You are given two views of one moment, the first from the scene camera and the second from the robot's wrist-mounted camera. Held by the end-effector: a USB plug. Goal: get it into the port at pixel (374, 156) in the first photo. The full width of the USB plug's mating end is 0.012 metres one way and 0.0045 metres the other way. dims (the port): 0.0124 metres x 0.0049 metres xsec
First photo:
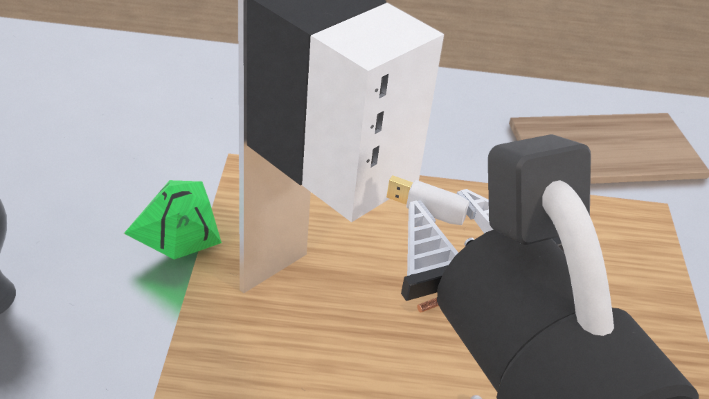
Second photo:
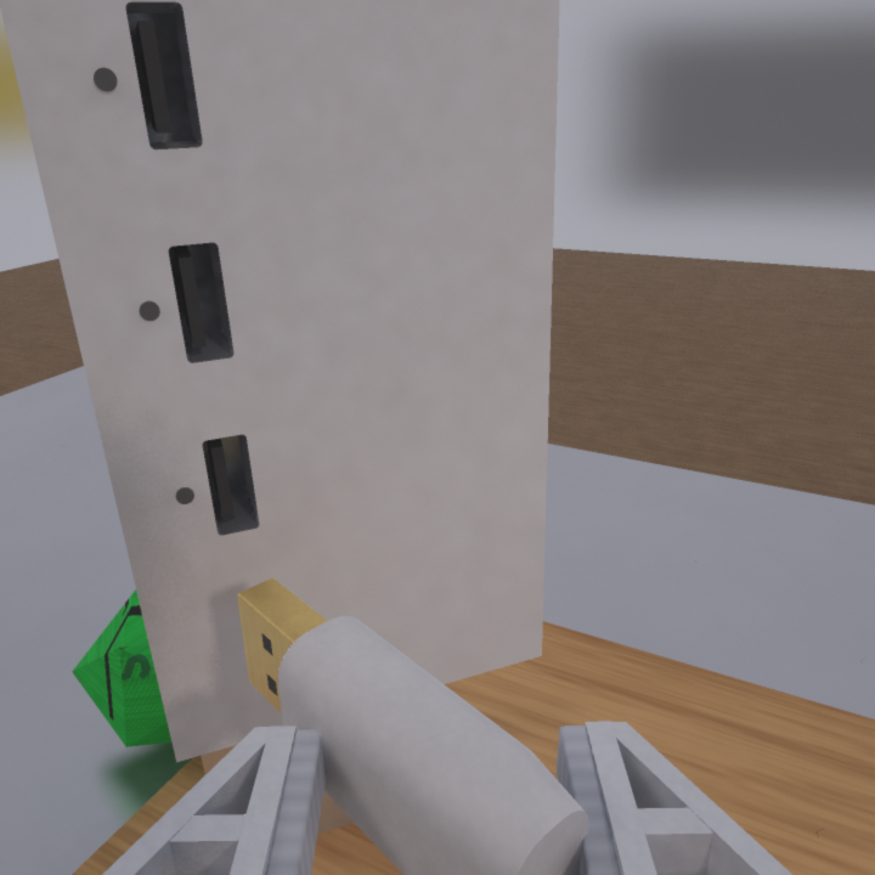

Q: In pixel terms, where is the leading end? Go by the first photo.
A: (389, 186)
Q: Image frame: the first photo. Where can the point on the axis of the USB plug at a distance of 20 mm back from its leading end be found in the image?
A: (425, 199)
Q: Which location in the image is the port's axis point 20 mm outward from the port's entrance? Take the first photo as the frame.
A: (403, 176)
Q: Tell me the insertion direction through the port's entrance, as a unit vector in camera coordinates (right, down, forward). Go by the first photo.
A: [-0.70, -0.51, 0.50]
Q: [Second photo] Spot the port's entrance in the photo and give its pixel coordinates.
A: (231, 486)
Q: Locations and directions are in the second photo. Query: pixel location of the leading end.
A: (260, 630)
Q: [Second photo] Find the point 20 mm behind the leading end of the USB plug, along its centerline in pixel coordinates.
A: (372, 730)
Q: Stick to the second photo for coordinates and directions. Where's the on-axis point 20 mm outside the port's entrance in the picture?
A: (258, 577)
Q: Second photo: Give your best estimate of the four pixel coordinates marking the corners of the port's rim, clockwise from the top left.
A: (201, 441), (246, 433), (260, 527), (218, 536)
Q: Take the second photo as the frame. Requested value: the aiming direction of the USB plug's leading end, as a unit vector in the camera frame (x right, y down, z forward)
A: [-0.67, -0.30, 0.68]
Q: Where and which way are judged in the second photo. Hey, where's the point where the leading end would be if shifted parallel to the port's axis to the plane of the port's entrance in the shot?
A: (245, 572)
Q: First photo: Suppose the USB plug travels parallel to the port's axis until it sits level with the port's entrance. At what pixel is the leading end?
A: (372, 174)
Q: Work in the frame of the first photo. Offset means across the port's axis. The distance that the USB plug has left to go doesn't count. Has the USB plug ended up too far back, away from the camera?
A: Yes
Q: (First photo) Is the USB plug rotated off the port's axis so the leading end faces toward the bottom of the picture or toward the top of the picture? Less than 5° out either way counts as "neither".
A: Down
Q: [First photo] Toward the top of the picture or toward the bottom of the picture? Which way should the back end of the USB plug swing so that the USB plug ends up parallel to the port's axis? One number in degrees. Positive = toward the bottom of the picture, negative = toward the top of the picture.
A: 15
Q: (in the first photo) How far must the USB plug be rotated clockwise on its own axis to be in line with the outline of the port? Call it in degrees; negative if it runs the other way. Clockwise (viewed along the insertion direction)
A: -1
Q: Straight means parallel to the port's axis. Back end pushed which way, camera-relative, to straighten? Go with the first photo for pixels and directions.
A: Toward the camera.
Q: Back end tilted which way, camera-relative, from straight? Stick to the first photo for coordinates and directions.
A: Away from the camera.
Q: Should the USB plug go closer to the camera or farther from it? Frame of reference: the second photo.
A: Closer
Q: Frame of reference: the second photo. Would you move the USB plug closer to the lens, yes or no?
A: Yes
